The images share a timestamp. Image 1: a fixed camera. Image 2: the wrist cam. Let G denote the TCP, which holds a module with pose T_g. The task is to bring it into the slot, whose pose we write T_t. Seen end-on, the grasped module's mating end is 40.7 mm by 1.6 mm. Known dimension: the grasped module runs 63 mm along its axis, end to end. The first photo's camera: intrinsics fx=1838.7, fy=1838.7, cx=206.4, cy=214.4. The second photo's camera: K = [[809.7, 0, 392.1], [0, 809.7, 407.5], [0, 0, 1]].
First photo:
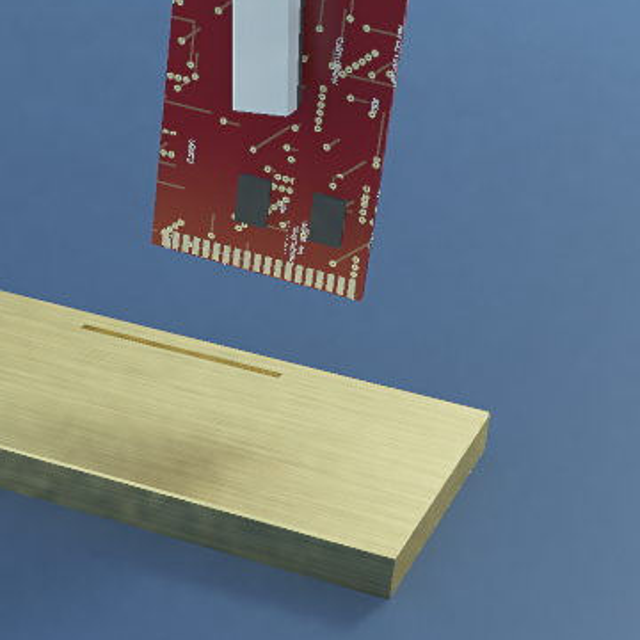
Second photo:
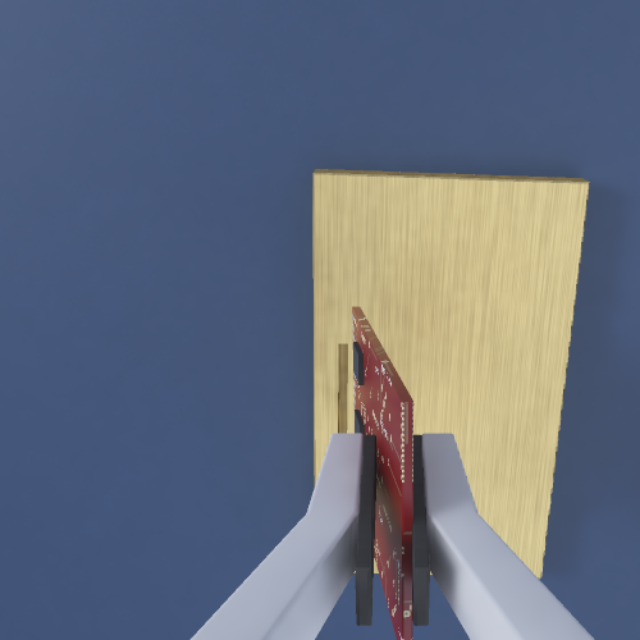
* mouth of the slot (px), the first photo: (179, 350)
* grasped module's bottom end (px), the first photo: (255, 270)
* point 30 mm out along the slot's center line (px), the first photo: (193, 202)
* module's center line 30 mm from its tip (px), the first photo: (273, 123)
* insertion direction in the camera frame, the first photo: [-0.09, 0.94, 0.33]
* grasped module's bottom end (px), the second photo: (357, 400)
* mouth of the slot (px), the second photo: (342, 424)
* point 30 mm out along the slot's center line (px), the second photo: (334, 480)
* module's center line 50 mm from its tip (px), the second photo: (393, 499)
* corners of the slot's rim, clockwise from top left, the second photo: (338, 343), (348, 343), (346, 499), (337, 498)
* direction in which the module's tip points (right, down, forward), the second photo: [-0.15, -0.32, 0.93]
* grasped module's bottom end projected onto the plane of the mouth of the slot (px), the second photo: (360, 367)
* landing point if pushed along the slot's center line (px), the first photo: (244, 376)
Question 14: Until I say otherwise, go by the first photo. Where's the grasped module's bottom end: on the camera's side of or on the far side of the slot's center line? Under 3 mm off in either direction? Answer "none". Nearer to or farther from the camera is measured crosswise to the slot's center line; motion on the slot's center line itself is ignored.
camera's side
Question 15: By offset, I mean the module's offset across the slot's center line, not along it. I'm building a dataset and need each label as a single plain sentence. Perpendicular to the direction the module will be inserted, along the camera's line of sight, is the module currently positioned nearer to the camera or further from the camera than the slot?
It is positioned nearer to the camera.
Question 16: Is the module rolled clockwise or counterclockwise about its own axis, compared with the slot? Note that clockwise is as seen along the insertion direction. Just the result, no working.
counterclockwise
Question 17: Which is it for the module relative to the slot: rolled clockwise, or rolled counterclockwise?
counterclockwise
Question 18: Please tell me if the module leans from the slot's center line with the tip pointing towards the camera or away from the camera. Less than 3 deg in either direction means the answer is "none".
away
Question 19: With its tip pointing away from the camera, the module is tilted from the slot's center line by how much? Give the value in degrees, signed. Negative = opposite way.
9
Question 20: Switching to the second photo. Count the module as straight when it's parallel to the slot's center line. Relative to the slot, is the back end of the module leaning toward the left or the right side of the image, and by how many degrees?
Toward the right side, 8 degrees
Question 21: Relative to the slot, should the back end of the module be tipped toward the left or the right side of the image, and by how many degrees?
Toward the left side, 8 degrees
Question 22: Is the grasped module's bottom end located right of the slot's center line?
yes
